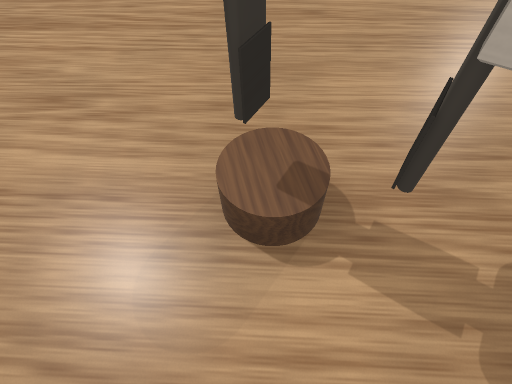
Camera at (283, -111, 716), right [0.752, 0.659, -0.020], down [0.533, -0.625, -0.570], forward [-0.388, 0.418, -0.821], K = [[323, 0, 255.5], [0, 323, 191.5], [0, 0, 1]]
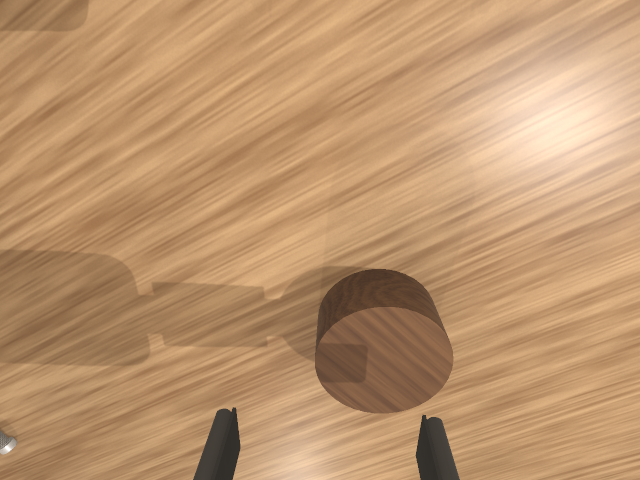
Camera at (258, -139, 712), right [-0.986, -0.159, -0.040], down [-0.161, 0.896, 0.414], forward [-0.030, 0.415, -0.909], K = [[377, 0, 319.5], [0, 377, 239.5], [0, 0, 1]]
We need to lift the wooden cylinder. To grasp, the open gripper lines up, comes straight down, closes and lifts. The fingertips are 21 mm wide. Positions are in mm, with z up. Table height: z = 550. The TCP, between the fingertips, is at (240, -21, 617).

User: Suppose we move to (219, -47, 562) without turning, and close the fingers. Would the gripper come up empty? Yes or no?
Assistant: No

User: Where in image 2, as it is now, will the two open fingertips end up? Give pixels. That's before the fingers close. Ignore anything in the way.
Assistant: (314, 295) and (454, 299)

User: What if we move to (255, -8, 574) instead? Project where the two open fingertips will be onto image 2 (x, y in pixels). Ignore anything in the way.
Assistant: (226, 364) and (362, 369)

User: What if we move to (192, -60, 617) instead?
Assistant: (393, 367) and (598, 374)

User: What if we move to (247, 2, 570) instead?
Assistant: (243, 376) and (374, 380)

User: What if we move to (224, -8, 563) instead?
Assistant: (292, 358) and (421, 362)

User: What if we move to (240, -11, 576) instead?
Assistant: (257, 366) and (395, 371)

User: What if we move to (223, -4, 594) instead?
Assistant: (286, 414) and (436, 420)

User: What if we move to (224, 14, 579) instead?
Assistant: (283, 414) and (415, 419)
